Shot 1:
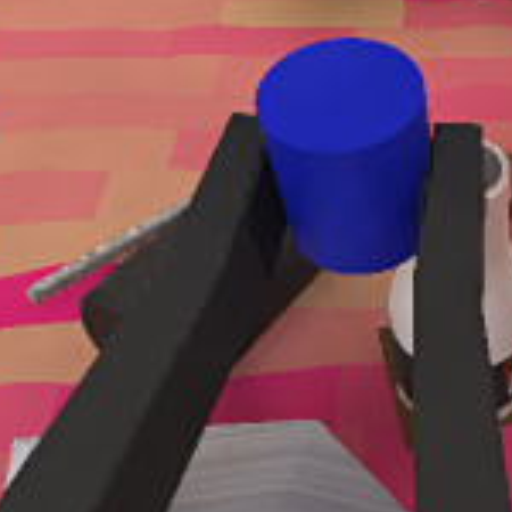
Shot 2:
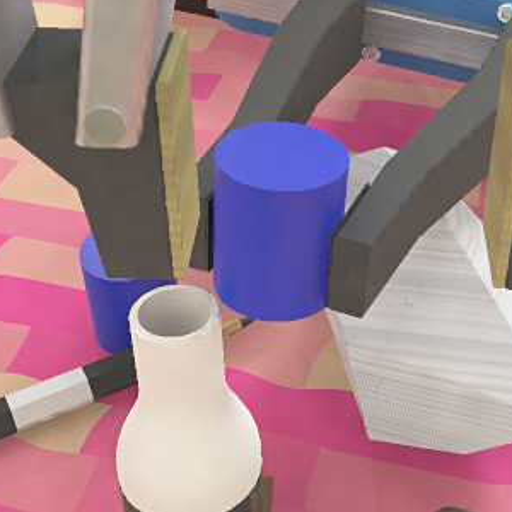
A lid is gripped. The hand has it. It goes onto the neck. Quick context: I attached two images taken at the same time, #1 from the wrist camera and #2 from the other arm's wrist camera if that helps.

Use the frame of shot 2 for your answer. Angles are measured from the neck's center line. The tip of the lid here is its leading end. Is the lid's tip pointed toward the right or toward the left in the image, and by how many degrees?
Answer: Toward the left, 4°
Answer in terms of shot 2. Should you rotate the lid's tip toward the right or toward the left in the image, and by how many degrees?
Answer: Toward the right, 4°
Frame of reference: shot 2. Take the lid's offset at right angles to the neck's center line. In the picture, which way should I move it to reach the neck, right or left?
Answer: left
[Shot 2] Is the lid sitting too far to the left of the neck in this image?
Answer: No
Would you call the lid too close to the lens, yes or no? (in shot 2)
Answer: No
